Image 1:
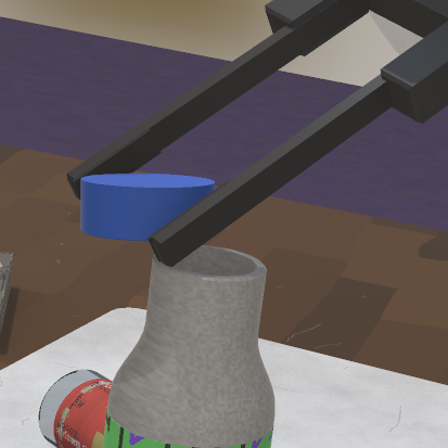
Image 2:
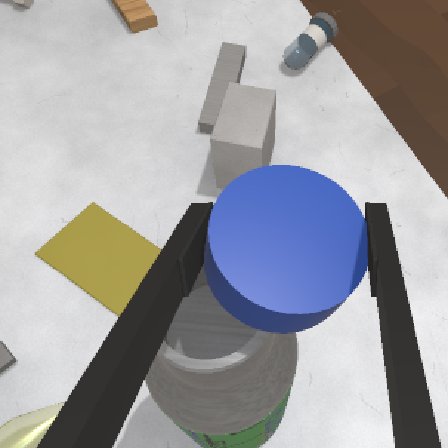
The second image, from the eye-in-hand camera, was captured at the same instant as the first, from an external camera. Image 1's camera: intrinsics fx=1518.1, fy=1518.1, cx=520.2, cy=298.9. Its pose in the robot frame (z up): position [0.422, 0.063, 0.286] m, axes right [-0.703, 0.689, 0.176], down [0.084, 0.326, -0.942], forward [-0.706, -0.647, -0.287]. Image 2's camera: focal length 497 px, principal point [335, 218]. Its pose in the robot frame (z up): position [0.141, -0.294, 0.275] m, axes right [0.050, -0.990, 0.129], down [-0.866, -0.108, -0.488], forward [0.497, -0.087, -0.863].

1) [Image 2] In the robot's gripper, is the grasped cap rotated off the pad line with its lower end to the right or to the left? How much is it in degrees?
17° left
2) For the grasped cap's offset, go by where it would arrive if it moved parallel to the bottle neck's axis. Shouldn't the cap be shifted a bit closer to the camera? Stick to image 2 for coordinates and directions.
Yes
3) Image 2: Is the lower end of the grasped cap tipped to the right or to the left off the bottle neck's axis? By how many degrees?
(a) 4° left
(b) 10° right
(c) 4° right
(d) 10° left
d
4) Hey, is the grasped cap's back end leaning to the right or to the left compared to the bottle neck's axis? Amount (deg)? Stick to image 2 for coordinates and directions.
10° right
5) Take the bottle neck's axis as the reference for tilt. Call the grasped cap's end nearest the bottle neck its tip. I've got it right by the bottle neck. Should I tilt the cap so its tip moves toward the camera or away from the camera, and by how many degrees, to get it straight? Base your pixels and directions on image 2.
Tip toward the camera, 2°
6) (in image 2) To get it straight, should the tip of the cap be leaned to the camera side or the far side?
Lean it 2° to the camera side.
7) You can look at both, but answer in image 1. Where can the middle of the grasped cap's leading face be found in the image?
[148, 231]
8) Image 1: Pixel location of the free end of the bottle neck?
[210, 261]
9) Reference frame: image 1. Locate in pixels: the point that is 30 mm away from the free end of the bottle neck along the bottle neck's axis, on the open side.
[223, 157]
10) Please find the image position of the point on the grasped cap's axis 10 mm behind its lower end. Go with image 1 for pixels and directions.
[148, 196]
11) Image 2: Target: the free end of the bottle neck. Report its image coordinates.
[210, 304]
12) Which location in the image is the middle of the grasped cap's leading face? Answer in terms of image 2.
[279, 260]
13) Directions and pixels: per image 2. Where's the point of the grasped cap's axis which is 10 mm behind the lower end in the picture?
[288, 242]
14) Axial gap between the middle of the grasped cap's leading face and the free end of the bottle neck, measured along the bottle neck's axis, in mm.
4.5 mm
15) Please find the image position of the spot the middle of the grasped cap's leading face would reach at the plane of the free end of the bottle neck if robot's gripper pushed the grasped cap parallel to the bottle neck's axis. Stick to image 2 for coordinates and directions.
[279, 267]
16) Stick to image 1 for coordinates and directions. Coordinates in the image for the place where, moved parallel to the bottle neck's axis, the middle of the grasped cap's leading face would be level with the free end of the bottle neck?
[146, 247]
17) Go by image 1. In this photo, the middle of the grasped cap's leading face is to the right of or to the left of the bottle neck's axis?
left
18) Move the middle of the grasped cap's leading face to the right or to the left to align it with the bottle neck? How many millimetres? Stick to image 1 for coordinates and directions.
17.9 mm right
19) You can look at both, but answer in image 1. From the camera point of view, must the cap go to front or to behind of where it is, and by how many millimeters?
To front, 6.3 mm
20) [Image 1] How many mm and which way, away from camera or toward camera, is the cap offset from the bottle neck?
6.3 mm away from the camera.
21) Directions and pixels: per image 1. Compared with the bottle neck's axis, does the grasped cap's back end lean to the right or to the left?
left
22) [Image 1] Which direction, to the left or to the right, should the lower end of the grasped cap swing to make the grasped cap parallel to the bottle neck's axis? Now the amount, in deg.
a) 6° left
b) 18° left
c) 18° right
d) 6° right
a
